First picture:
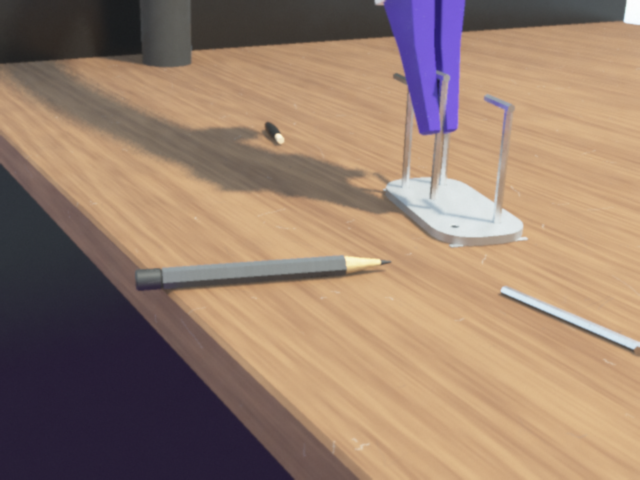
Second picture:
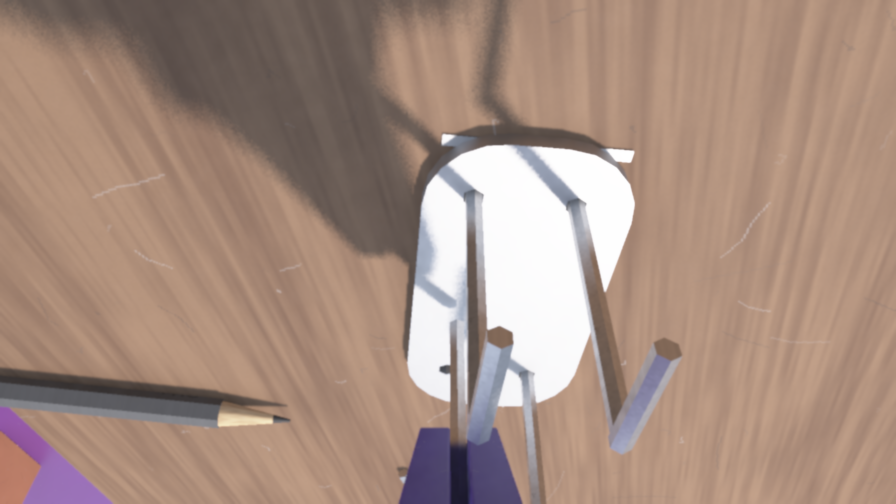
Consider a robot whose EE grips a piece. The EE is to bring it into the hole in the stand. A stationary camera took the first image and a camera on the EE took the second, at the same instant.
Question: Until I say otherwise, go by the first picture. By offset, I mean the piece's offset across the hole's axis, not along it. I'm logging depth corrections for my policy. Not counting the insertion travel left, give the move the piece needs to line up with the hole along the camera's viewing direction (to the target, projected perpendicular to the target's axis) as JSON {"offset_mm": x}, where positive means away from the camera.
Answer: {"offset_mm": -25.7}
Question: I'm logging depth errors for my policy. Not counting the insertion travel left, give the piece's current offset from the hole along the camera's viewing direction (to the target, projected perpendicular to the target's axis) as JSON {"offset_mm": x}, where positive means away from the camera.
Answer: {"offset_mm": 25.7}
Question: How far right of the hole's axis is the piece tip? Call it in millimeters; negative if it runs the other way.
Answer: -12.9
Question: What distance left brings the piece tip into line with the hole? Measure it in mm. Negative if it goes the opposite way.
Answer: -12.9
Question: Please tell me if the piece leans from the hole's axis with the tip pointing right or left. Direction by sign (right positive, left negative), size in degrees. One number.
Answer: -0.7
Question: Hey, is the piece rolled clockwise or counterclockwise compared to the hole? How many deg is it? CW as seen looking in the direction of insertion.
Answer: 5.5 deg counterclockwise
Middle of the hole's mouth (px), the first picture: (454, 226)
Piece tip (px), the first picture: (433, 199)
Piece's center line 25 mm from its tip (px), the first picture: (437, 156)
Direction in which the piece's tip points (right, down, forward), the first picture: [-0.04, 0.93, 0.37]
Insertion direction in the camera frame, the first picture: [-0.02, 0.93, 0.37]
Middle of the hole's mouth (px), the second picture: (446, 369)
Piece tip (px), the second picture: (456, 323)
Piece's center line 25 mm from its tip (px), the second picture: (457, 399)
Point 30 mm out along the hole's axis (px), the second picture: (445, 456)
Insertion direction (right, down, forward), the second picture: [0.01, -0.68, 0.73]
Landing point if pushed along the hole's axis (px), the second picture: (456, 308)
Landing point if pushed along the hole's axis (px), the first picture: (432, 208)
